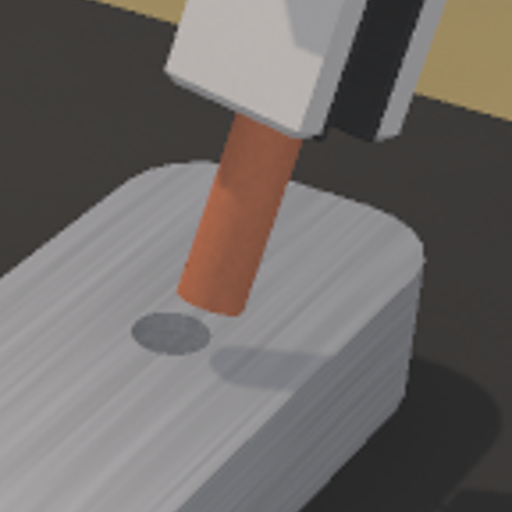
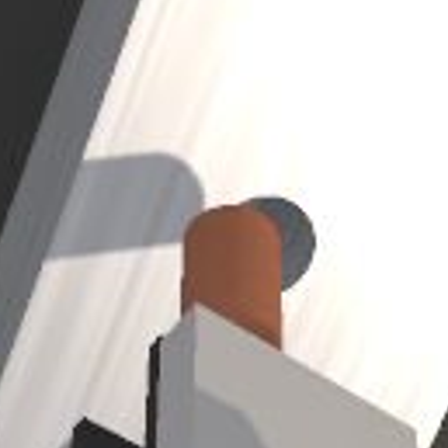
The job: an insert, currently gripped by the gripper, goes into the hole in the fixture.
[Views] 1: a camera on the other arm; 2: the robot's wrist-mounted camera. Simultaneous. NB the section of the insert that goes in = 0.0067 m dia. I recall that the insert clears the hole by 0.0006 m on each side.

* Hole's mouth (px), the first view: (171, 333)
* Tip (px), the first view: (209, 301)
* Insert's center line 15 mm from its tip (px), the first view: (259, 156)
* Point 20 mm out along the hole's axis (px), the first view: (185, 155)
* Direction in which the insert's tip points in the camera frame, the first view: [-0.26, 0.91, 0.33]
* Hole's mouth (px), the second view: (263, 247)
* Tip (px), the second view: (231, 244)
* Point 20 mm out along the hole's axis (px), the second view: (336, 359)
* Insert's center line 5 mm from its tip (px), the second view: (231, 290)
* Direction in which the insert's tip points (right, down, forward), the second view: [0.00, -0.71, 0.70]
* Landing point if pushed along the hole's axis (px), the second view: (213, 215)
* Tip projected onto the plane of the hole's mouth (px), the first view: (205, 352)
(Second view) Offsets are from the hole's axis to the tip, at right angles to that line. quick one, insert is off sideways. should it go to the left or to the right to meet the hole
to the right
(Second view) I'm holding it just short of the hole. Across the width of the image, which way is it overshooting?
To the left.
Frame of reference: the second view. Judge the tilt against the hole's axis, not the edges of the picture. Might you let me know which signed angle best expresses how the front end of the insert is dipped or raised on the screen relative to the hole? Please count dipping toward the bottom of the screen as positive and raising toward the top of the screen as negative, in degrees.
-16°
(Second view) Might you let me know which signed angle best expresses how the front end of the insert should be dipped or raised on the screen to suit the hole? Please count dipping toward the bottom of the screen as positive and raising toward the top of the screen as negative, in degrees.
+16°
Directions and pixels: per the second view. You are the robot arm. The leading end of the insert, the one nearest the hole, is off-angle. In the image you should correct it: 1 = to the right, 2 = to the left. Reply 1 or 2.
2
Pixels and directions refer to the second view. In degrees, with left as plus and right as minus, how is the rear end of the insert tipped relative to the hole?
+12°
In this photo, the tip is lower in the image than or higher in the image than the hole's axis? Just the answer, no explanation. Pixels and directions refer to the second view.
Higher
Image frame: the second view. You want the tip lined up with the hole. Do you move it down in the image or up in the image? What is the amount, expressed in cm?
Down, 0.27 cm
